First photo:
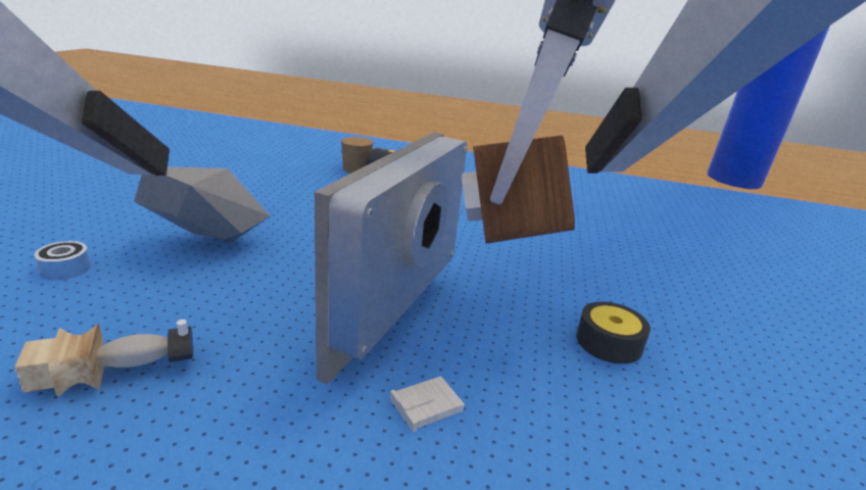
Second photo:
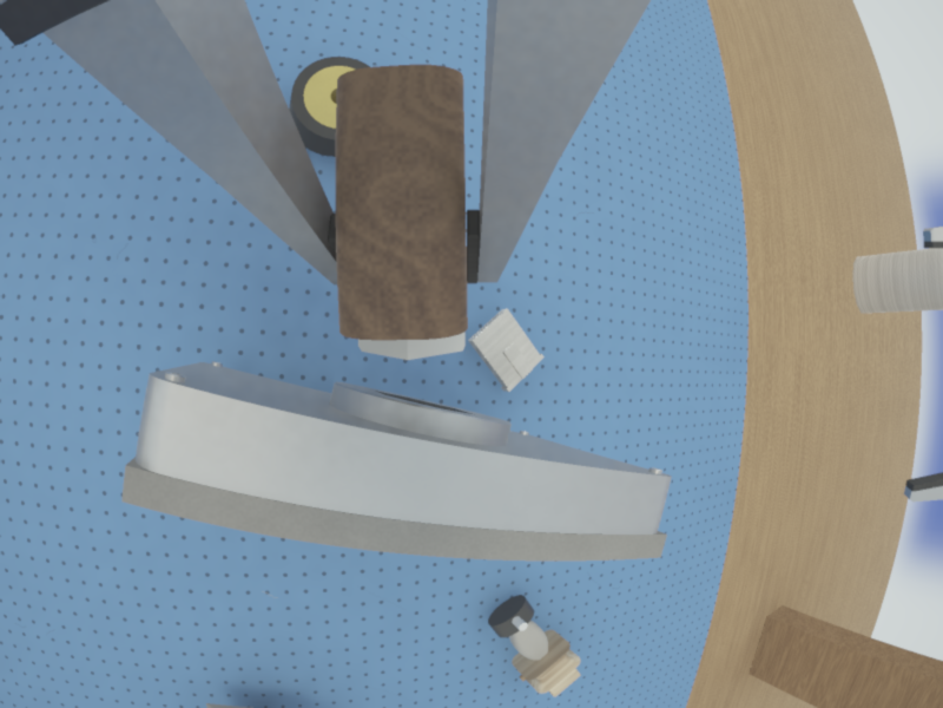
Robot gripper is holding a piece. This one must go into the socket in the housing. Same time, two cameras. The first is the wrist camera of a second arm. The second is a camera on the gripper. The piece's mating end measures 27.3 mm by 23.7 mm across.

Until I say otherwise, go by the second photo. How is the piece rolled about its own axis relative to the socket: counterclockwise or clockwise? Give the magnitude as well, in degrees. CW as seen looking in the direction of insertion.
Clockwise, 22°

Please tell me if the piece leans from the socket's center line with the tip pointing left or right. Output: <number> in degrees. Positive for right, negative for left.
14

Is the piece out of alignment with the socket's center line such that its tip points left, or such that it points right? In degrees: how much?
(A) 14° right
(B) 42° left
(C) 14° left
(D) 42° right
A

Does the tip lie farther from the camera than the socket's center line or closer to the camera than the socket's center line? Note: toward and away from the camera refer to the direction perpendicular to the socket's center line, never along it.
Closer

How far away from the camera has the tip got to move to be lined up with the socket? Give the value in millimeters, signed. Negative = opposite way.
19.6

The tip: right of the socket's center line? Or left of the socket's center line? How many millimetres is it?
Left, 5.5 mm

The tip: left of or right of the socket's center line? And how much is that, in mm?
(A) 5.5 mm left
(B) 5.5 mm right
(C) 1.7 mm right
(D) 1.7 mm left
A

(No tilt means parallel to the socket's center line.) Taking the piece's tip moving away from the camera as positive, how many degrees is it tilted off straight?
21°

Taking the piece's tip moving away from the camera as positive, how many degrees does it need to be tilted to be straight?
-21°

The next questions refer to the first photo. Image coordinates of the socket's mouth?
(431, 226)

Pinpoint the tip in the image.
(464, 197)

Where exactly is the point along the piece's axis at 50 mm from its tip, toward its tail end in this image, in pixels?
(555, 184)

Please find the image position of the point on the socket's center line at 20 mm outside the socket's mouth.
(465, 234)

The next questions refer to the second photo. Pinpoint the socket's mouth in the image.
(423, 402)

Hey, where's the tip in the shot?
(414, 343)

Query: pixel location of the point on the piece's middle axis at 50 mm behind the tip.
(410, 125)

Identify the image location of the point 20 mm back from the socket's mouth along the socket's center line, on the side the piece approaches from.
(439, 331)

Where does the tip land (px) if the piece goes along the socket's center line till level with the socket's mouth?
(401, 400)

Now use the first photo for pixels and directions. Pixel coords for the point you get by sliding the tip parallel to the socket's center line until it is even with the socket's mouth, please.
(442, 192)

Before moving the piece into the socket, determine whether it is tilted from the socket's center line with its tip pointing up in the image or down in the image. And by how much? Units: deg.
Down, 22°

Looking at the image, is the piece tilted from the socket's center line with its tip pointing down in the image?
Yes
